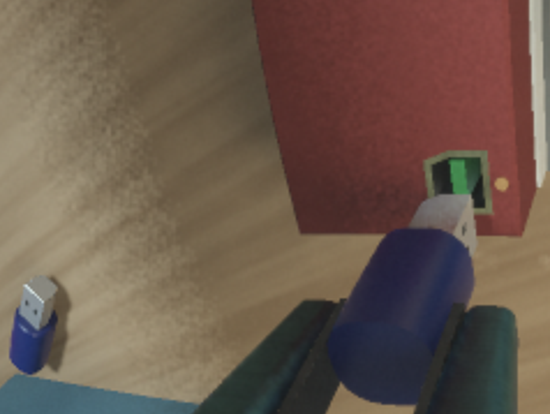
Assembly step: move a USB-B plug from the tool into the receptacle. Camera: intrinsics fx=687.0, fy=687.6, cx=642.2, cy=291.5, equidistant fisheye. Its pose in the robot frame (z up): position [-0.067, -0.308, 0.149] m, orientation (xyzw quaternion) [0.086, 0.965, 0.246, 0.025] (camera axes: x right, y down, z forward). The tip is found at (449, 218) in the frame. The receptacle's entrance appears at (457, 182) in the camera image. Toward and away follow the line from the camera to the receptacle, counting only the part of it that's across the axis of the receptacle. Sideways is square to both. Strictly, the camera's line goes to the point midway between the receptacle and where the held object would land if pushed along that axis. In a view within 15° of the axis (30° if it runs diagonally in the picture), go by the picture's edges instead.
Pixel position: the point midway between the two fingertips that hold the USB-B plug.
(405, 321)

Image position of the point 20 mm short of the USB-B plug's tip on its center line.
(409, 305)

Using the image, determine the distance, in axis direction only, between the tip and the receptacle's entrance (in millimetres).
5.8

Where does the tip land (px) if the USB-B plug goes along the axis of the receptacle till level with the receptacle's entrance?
(459, 199)

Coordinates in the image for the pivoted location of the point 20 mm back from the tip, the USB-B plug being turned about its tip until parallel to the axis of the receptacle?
(409, 305)

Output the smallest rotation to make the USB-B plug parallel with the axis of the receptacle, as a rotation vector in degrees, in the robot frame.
[0, 0, 0]

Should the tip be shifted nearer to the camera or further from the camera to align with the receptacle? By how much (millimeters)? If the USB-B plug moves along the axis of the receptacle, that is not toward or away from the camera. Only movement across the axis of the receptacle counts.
2.4 mm nearer

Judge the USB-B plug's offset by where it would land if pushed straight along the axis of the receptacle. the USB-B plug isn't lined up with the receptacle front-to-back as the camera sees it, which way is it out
back, away from the camera

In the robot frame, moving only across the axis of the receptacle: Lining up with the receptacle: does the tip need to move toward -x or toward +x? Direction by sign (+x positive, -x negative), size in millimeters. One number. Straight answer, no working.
-0.6

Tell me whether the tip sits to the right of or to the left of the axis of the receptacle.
Right

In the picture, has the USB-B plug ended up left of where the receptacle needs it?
No

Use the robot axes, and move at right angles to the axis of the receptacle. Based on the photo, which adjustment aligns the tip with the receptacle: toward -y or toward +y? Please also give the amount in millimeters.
2.6 mm -y

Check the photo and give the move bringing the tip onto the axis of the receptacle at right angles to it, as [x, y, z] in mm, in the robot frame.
[-0.6, -2.6, 0.3]

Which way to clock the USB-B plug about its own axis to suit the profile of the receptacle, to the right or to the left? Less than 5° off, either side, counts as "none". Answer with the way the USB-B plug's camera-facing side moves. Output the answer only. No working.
none
